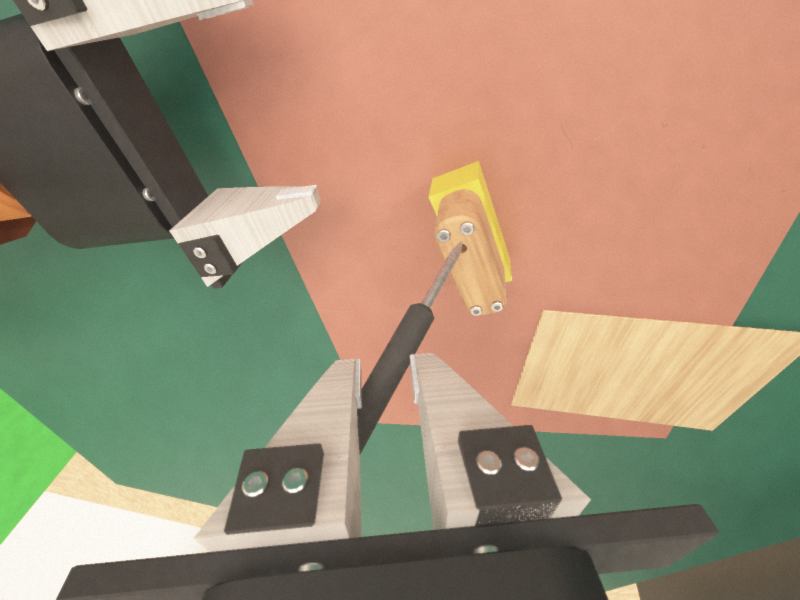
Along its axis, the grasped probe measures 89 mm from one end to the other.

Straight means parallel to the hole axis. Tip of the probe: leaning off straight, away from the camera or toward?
Toward
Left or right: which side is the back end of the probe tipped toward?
Left
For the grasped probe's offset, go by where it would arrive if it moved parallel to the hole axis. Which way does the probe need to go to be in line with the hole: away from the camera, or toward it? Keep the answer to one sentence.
It needs to go away from the camera.
